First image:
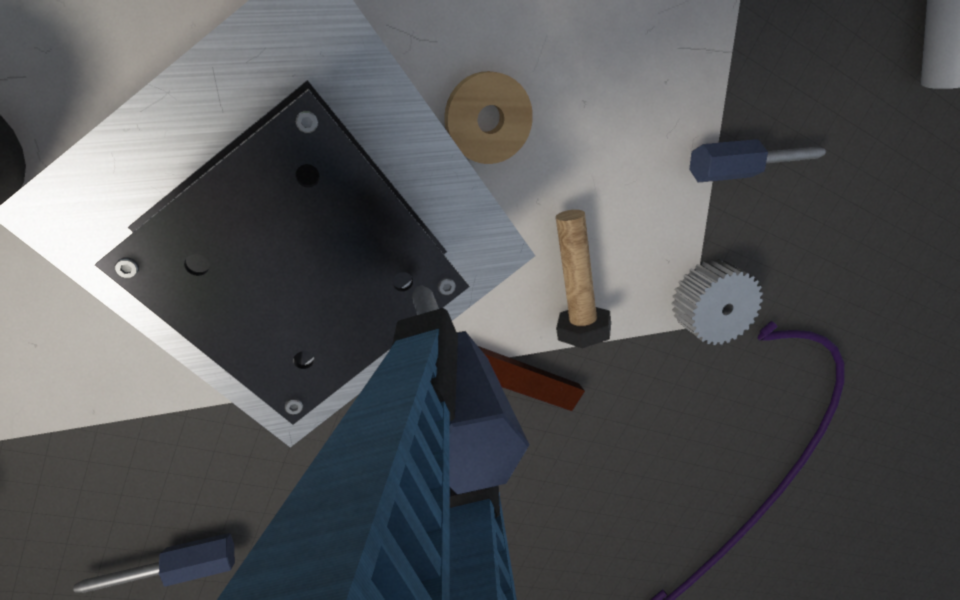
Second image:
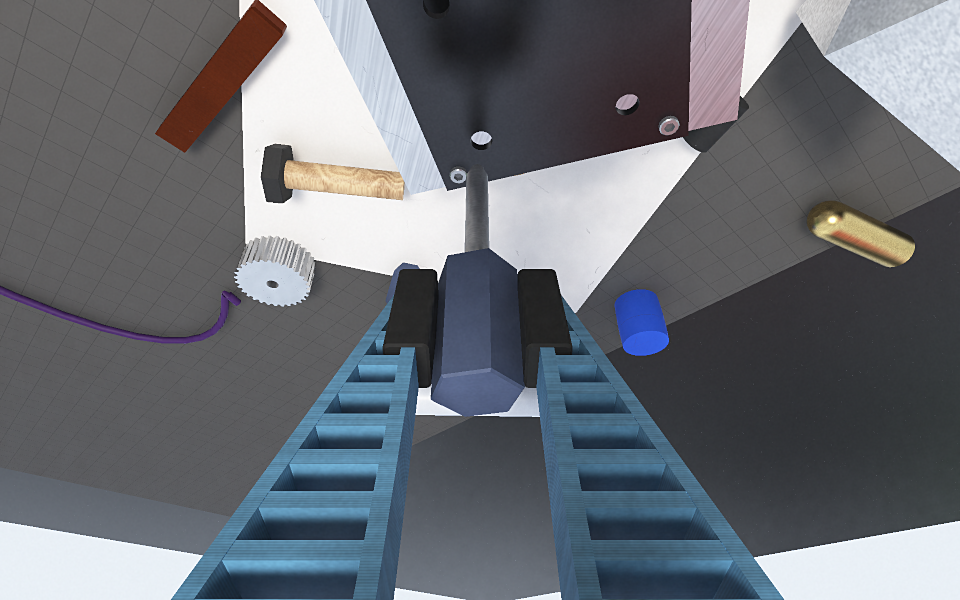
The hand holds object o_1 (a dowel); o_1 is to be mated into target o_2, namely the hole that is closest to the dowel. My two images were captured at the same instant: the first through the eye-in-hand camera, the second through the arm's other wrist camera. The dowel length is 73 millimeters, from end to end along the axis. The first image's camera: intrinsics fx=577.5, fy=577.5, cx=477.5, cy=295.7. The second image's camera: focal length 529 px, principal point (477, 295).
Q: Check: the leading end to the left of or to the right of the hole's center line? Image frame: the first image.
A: Right
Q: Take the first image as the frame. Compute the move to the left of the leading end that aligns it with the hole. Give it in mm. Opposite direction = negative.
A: +3.8
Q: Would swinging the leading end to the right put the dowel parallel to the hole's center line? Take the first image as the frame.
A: No
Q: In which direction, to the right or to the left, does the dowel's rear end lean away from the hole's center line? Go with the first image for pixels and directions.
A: Left
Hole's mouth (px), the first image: (402, 282)
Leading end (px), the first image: (420, 291)
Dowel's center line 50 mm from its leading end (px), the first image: (455, 386)
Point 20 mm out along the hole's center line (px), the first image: (414, 310)
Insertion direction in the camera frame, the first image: [-0.27, -0.40, 0.88]
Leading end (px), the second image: (477, 169)
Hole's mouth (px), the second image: (481, 140)
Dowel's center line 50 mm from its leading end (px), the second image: (476, 304)
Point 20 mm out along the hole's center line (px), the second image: (481, 185)
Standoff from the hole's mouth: 8.4 mm
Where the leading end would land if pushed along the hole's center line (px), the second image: (477, 151)
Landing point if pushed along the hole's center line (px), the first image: (415, 280)
